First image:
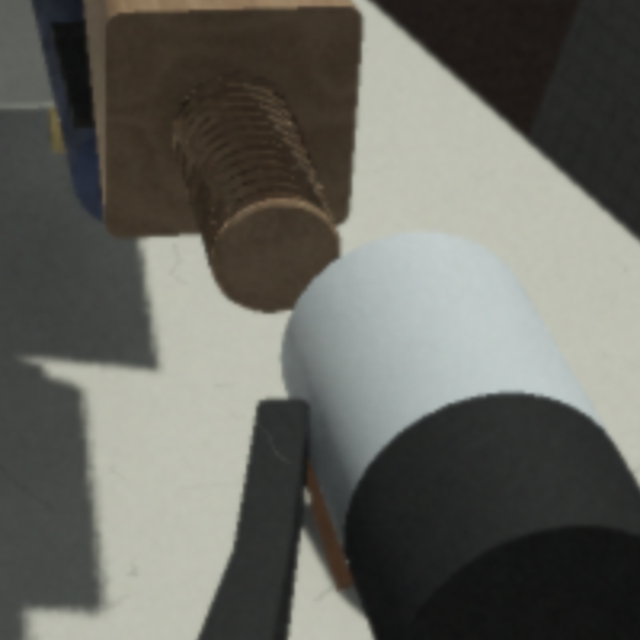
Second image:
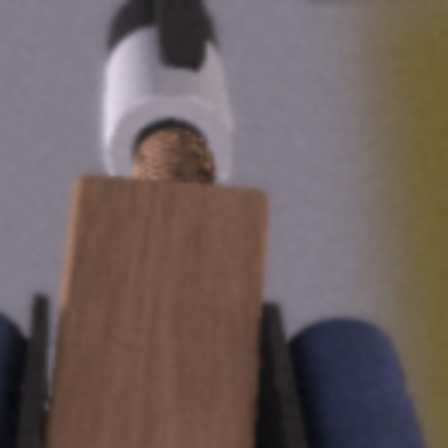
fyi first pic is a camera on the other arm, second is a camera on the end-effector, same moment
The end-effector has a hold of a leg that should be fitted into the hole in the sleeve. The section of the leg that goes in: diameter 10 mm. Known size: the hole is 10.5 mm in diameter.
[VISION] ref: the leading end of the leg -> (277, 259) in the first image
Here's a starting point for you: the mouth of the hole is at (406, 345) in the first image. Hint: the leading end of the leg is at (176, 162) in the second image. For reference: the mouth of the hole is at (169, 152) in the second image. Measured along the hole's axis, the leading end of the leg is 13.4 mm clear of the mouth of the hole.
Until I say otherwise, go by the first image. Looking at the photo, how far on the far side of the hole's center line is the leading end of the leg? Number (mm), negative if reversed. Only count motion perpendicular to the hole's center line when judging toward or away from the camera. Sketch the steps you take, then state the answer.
The first image: tip at (277, 259), hole at (406, 345)
The second image: tip at (176, 162), hole at (169, 152)
Let g be the gap along the axis, d the offset away from the first image's camera, and s the offset to the right in the first image
s ≈ -6.0 mm
In the first image it looks 9.6 mm out along the axis: 0.53 g - 0.84 d - 0.03 s = 9.6
In the second image it looks 1.3 mm out along the axis: 0.52 g + 0.42 d + 0.74 s = 1.3
Solving: g = 13.3 mm, d = -2.8 mm
So: -2.8
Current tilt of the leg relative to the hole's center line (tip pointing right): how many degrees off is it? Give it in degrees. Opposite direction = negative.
-2
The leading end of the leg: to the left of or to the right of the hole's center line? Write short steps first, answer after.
Tip at (277, 259), hole at (406, 345)
Gap along the axis ≈ 13.4 mm
Pushed straight in, it lands at (312, 349)
Its miss has a component of 88.6 px left
Scale that way ≈ 14.83 px/mm
Offset = 88.6 / 14.83 = 6.0 mm
So: Left
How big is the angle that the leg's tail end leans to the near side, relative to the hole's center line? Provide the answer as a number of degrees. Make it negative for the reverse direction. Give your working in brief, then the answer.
Tip at (277, 259)
30 mm back along its center line: (214, 70)
If it were straight, that would be at (215, 99)
The difference has a component of 27.8 px to the near side
At about 10.99 px/mm, that's 27.8 / 10.99 = 2.5 mm
Its tail end leans asin(2.5 / 30) = 5° that way, so its tip points to the far side
So: 5
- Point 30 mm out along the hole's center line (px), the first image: (321, 163)
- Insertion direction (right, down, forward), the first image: [0.22, 0.47, -0.85]
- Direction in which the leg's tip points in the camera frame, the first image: [0.22, 0.55, -0.81]
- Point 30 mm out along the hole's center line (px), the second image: (179, 293)
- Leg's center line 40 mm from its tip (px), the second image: (154, 391)
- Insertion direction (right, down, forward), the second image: [-0.01, -0.38, 0.93]
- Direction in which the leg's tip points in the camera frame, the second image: [0.08, -0.37, 0.93]
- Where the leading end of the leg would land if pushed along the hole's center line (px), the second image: (171, 109)
